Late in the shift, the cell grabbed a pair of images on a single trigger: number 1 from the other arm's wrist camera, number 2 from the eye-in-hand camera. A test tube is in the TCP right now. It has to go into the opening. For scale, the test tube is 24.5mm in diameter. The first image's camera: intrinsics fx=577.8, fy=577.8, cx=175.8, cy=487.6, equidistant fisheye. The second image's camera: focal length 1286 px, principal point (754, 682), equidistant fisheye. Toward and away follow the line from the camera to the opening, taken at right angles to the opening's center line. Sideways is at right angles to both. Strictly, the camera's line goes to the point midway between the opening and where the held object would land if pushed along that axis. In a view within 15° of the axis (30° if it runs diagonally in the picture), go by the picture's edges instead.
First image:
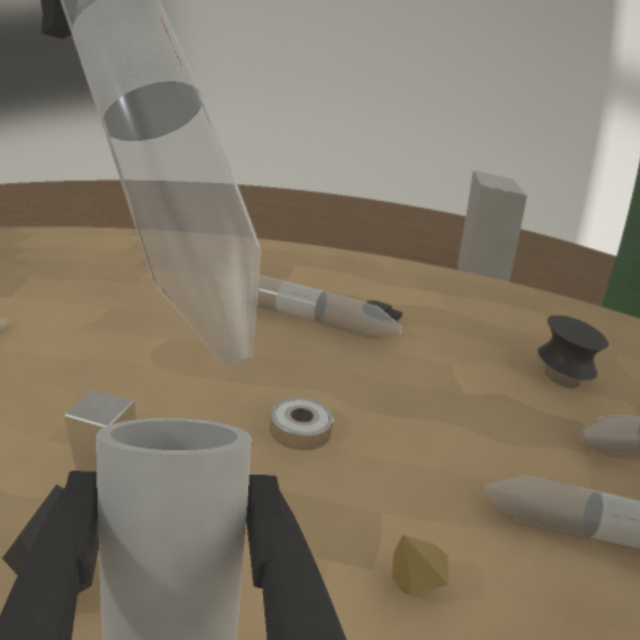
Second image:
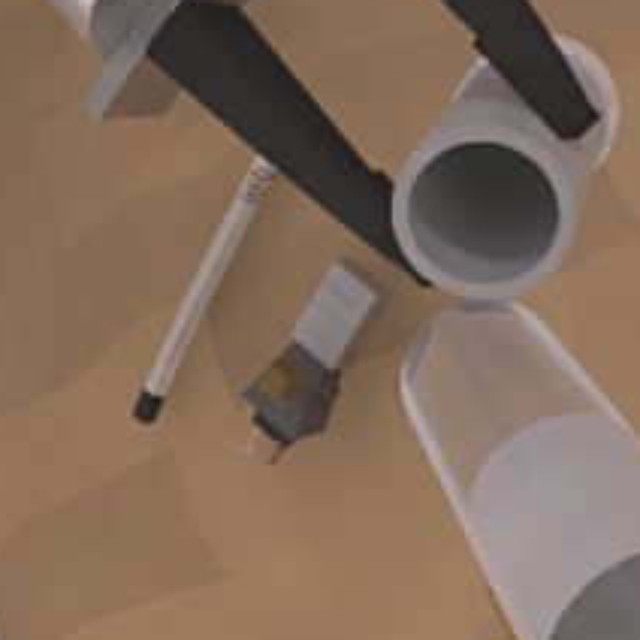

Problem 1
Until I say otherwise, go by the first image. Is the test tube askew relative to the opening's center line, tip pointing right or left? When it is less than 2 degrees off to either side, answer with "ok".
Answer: Right
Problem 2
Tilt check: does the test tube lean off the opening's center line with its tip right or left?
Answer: Right
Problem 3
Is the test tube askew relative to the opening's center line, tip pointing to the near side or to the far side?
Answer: Near side
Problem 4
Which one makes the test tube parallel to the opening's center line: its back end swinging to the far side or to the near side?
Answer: Near side
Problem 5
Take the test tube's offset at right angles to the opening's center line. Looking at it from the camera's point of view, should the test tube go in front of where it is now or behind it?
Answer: front
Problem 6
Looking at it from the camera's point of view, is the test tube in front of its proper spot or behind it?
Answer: behind
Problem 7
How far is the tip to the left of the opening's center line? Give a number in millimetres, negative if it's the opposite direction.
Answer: -12.8
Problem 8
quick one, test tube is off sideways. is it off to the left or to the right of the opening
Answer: to the right
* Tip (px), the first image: (238, 361)
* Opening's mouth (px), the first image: (173, 433)
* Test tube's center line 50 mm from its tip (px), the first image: (170, 161)
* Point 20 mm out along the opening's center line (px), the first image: (176, 335)
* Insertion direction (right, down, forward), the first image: [-0.02, 0.95, 0.32]
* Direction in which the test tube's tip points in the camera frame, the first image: [0.29, 0.96, 0.05]
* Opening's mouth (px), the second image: (482, 214)
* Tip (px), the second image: (450, 327)
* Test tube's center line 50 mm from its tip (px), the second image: (532, 455)
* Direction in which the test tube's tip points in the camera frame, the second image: [-0.41, -0.56, 0.72]
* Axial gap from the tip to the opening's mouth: 14.4 mm
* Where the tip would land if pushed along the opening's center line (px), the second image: (465, 293)
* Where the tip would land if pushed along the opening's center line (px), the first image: (235, 427)
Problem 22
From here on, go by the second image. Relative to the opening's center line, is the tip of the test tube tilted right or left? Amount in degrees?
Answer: Left, 19 degrees
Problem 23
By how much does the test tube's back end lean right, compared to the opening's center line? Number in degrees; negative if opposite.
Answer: 19
